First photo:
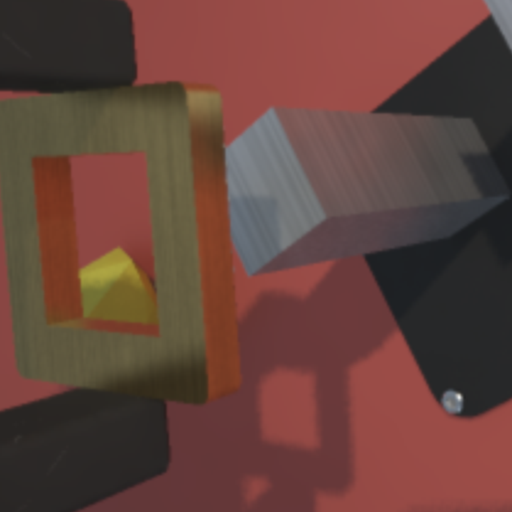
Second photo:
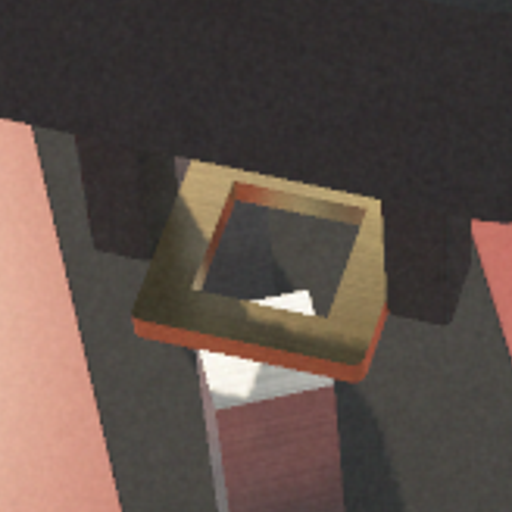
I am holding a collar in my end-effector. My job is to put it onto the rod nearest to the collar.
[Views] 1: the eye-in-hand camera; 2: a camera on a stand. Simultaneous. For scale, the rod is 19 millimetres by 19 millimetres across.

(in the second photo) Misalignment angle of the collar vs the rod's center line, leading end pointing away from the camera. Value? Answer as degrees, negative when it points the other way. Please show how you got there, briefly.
Leading end at (281, 267)
10 mm back along its center line: (277, 227)
If it were straight, that would be at (277, 227)
The difference has a component of 0.0 px nearer to the camera
At about 5.28 px/mm, that's 0.0 / 5.28 = 0.0 mm
Its back end leans asin(0.0 / 10) = 0° that way
=> 0
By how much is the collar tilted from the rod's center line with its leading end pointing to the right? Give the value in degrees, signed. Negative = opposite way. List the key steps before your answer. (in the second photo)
Leading end at (281, 267)
10 mm back along its center line: (277, 227)
If it were straight, that would be at (277, 227)
The difference has a component of 0.0 px to the right
At about 6.67 px/mm, that's 0.0 / 6.67 = 0.0 mm
Its back end leans asin(0.0 / 10) = 0° that way
=> 0
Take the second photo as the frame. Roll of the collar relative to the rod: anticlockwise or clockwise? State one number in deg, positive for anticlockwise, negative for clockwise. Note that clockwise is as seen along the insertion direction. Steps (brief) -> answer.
Across its leading end, its midline runs from (168, 243) to (396, 291)
Matched to the rod, that would run from (165, 291) to (397, 243)
So it's rolled about 29° clockwise
=> -29
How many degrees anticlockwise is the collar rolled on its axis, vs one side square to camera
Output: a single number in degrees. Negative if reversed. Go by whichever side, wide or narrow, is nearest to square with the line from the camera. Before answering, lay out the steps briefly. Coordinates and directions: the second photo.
Across its leading end, its midline runs from (168, 243) to (396, 291)
Square to the camera, that would run from (163, 278) to (399, 255)
So it's rolled about 22° clockwise
=> -22
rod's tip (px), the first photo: (260, 193)
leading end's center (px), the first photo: (130, 238)
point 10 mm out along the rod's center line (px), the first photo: (204, 197)
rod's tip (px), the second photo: (261, 349)
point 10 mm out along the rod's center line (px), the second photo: (257, 312)
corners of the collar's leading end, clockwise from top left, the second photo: (204, 153), (428, 200), (362, 386), (131, 336)
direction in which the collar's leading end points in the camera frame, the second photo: [-0.01, 0.57, 0.82]
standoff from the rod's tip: 22.1 mm
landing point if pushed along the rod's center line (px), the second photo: (290, 350)
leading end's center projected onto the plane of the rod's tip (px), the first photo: (266, 222)
